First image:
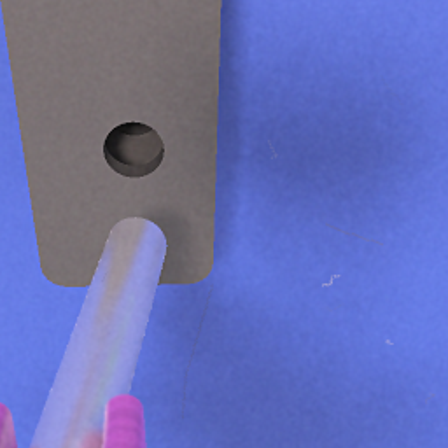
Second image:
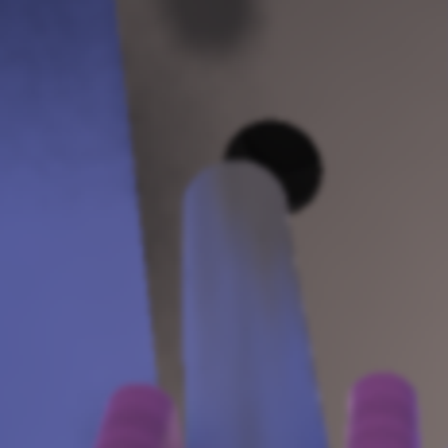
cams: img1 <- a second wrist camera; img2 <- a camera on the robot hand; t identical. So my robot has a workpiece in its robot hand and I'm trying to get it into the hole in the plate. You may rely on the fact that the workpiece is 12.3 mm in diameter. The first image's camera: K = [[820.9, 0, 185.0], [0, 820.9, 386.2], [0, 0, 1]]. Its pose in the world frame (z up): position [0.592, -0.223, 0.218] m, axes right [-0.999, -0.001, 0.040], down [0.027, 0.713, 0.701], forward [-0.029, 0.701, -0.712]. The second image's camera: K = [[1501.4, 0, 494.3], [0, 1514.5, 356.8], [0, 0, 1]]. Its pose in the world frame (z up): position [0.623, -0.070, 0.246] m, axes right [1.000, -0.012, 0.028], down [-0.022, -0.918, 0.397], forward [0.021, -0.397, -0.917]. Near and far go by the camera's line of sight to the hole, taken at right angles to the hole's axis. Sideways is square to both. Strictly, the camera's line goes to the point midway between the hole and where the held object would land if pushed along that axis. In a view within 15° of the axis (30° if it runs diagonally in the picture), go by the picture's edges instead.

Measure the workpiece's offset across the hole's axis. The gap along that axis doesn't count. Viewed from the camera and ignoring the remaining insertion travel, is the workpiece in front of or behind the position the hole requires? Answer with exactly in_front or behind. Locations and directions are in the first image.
behind
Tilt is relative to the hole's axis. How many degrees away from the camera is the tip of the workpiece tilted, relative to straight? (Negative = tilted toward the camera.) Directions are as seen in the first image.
4°
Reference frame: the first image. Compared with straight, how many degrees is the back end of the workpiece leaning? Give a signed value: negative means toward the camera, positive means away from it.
-4°
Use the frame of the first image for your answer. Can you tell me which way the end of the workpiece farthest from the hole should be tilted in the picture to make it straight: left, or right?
Right
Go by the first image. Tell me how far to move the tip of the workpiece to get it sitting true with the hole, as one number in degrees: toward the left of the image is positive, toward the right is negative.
9°
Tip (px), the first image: (137, 243)
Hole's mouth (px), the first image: (133, 150)
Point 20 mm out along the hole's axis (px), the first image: (133, 196)
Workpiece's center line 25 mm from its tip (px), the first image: (115, 312)
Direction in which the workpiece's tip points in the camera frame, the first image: [0.12, -0.64, 0.76]
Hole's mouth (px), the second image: (272, 169)
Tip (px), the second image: (235, 210)
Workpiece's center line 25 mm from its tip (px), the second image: (243, 299)
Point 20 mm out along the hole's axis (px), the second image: (255, 214)
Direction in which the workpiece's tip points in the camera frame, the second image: [-0.19, -0.46, 0.87]
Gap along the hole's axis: 31.5 mm
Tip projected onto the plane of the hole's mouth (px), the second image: (265, 139)
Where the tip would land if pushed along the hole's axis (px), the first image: (137, 166)
